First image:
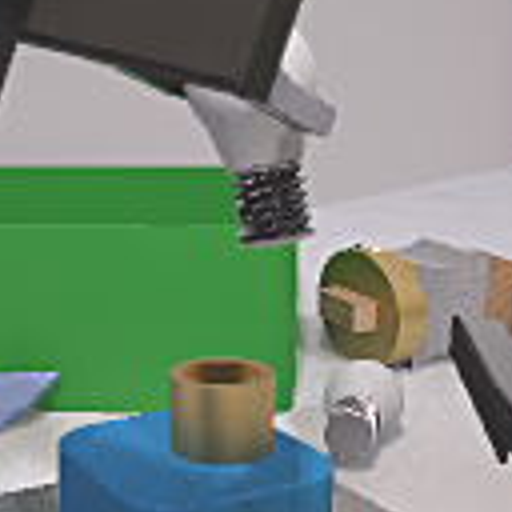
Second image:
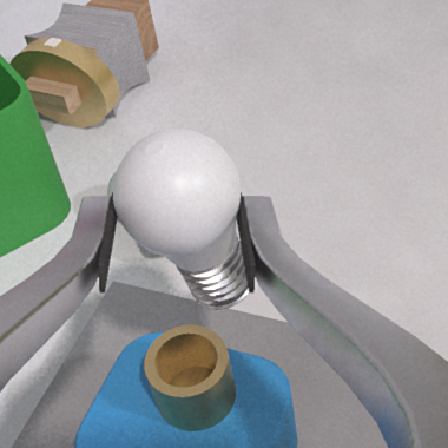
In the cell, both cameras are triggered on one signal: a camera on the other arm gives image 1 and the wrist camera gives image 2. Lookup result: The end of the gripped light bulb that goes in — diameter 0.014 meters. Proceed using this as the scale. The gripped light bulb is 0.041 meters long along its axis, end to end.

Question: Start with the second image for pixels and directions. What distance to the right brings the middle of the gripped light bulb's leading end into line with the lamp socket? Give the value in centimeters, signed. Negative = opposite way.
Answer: -1.22
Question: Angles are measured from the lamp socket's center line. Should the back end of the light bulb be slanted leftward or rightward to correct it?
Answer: It should be slanted rightward.
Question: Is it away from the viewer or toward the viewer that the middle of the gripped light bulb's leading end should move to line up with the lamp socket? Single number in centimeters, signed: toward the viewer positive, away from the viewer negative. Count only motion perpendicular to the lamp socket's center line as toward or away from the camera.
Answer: -0.34
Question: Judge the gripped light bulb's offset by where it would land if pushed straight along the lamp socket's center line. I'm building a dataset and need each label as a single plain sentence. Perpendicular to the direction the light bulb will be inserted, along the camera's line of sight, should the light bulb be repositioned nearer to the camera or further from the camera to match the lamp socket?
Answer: It should be repositioned further from the camera.
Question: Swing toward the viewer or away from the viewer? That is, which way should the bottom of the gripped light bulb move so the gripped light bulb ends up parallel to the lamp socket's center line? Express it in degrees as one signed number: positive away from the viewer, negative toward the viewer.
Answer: -1
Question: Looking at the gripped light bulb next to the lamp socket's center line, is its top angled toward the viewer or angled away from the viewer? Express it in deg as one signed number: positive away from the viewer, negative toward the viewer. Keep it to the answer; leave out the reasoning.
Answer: -1
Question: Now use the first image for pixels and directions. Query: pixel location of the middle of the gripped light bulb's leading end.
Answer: [277, 240]
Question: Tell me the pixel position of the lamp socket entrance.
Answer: [222, 372]
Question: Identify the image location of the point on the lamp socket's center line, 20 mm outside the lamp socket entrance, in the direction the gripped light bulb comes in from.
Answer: [222, 269]
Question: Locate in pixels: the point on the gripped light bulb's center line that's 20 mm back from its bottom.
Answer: [259, 128]
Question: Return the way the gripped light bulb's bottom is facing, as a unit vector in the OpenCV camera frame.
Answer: [0.17, 0.97, 0.16]
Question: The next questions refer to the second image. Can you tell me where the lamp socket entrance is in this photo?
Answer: [185, 359]
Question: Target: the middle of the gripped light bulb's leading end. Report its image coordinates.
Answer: [223, 283]
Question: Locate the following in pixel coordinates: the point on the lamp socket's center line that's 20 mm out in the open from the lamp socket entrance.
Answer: [170, 306]
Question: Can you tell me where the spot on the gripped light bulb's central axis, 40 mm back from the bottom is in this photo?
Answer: [155, 150]
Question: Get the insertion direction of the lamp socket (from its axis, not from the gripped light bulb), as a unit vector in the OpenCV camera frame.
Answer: [0.17, 0.74, 0.65]
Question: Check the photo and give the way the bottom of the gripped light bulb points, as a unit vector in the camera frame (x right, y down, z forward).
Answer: [0.34, 0.67, 0.66]
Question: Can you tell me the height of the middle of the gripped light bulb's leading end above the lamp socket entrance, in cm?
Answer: 2.70 cm
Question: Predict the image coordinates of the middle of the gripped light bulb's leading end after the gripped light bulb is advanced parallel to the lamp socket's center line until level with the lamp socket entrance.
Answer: [239, 358]
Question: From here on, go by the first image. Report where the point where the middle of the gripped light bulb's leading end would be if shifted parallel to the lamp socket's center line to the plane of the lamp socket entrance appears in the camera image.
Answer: [274, 386]
